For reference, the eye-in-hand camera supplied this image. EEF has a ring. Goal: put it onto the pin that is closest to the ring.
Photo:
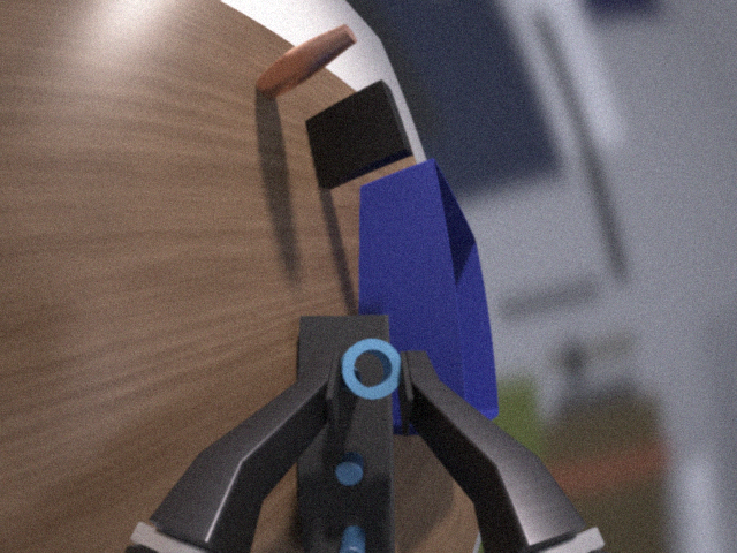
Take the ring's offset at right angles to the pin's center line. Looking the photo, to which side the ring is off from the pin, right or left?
Right
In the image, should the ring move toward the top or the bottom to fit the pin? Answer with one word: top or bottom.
bottom
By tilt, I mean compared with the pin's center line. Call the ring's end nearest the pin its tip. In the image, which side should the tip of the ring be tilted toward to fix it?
Right
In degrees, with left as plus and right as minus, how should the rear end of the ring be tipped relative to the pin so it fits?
+11°
